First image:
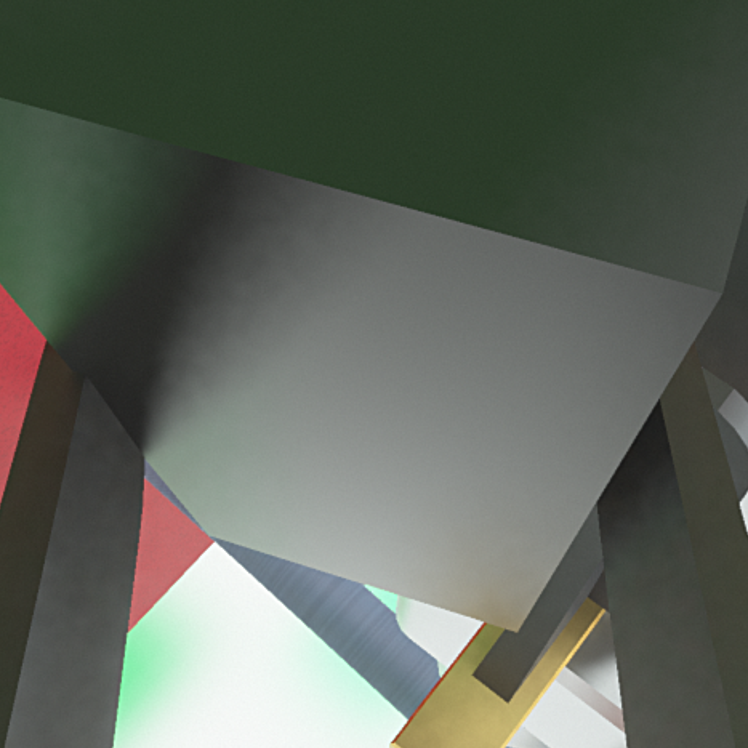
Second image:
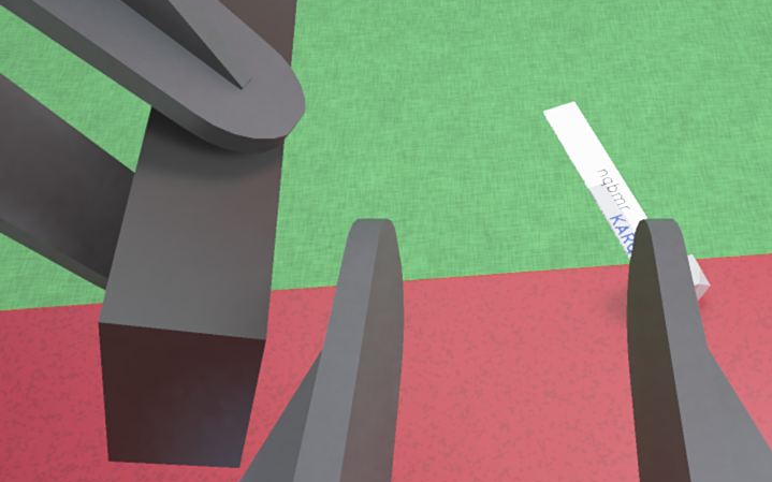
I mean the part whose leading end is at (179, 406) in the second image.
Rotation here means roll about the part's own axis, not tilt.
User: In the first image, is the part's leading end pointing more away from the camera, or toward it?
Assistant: Away
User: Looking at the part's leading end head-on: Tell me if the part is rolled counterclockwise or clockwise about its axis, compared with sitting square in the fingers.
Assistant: Counterclockwise
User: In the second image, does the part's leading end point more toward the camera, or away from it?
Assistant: Toward
